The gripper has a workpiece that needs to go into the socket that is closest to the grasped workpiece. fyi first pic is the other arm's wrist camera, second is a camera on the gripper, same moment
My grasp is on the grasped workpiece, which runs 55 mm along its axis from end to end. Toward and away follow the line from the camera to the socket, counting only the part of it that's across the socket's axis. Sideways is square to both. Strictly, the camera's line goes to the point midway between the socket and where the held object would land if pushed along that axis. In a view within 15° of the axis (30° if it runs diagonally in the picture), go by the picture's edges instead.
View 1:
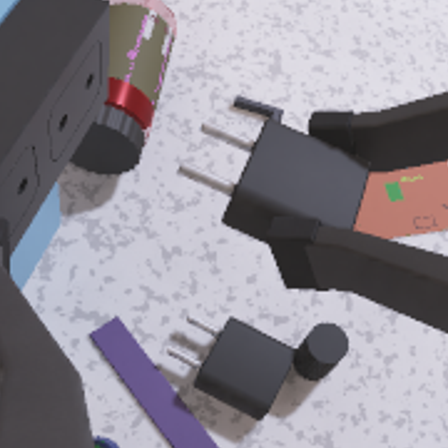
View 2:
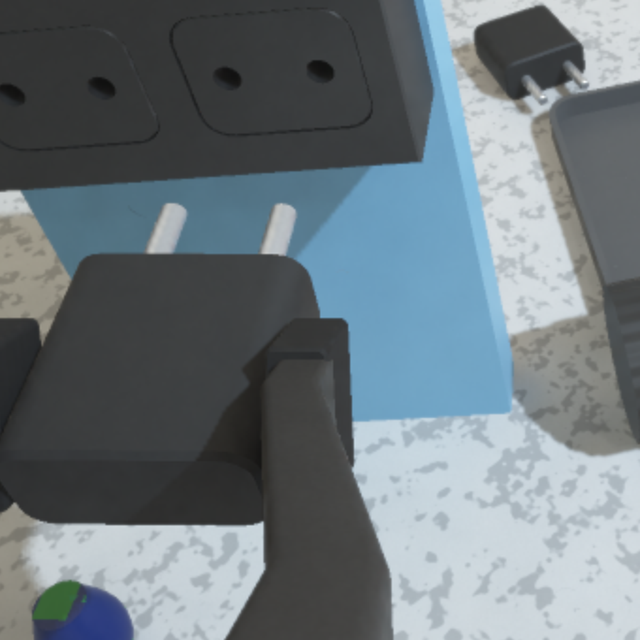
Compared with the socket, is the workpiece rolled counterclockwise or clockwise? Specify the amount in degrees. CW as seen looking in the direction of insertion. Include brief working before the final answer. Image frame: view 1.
Across its tip, its midline runs from [177, 171] to [204, 121]
Matched to the socket, that would run from [176, 173] to [204, 119]
So it's rolled about 5° clockwise
Final answer: clockwise, 5°

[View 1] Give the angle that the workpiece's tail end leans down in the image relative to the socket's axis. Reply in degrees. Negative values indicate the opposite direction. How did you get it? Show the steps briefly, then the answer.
Tip at [191, 145]
50 mm back along its center line: [337, 210]
If it were straight, that would be at [340, 204]
The difference has a component of 6.6 px down in the image
At about 3.26 px/mm, that's 6.6 / 3.26 = 2.0 mm
Its tail end leans asin(2.0 / 50) = 2° that way, so its tip points up in the image
Final answer: 2

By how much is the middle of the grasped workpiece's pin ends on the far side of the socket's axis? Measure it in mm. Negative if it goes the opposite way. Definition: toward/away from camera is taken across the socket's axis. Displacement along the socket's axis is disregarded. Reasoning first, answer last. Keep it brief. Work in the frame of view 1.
View 1: tip at [191, 145], socket at [76, 101]
View 2: tip at [229, 210], socket at [273, 75]
Let g be the gap along the axis, d the offset away from view 1's camera, and s the offset downward in view 1
s ≈ -0.2 mm
In view 1 it looks 38.3 mm out along the axis: 0.95 g + 0.3 d = 38.3
In view 2 it looks 0.9 mm across the axis (right is positive): 0.91 d - 0.41 s = 0.9
Solving: g = 40.0 mm, d = 0.9 mm
Final answer: 0.9

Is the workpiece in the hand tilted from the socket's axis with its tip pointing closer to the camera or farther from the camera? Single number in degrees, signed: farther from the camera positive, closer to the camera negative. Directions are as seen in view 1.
-2
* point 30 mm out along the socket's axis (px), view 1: [161, 134]
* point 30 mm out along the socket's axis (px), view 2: [238, 171]
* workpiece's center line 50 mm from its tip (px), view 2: [145, 462]
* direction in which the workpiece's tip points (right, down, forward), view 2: [0.01, -0.70, 0.71]
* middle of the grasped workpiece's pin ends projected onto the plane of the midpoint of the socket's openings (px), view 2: [277, 77]
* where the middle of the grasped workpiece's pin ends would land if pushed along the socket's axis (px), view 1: [77, 101]
